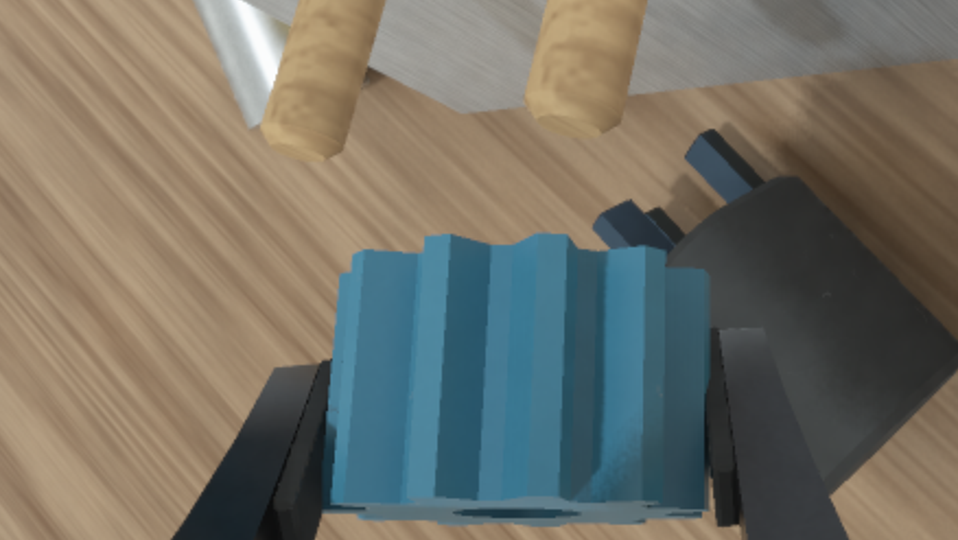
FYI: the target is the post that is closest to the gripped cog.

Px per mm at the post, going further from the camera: 2.8
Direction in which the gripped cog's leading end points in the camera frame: [0.00, -0.94, 0.34]
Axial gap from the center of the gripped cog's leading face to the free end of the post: 19.9 mm
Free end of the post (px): x=568, y=126
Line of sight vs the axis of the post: 72°

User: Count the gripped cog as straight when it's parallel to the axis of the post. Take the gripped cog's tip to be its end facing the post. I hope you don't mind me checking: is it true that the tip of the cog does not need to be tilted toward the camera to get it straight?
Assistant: No

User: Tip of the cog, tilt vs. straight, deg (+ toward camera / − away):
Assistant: -2°
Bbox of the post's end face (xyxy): [537, 114, 600, 138]
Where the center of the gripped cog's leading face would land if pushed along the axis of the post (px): x=571, y=91
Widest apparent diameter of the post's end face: 65 px
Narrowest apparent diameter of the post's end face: 20 px
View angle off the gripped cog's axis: 77°
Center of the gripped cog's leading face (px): x=527, y=280

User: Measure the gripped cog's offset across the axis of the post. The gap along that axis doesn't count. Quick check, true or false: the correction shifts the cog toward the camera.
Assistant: False

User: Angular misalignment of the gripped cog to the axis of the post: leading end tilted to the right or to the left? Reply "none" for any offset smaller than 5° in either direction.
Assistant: Left

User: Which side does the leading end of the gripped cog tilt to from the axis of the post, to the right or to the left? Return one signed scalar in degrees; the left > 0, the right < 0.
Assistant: 10
